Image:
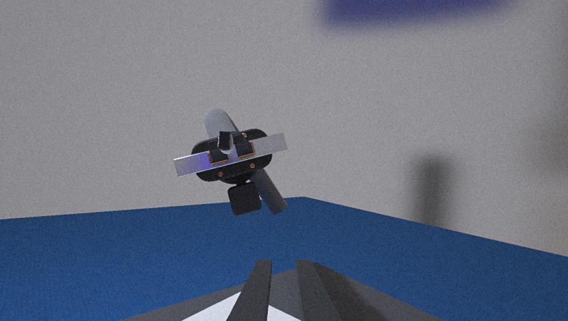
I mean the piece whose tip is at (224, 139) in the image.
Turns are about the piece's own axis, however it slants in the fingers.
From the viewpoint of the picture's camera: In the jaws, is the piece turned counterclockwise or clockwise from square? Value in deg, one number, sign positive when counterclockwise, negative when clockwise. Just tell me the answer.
-18
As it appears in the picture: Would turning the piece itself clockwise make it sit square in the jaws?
no
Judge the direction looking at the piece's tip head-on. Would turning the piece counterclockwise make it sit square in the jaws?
yes
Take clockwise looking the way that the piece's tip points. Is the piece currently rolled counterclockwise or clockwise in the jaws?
counterclockwise
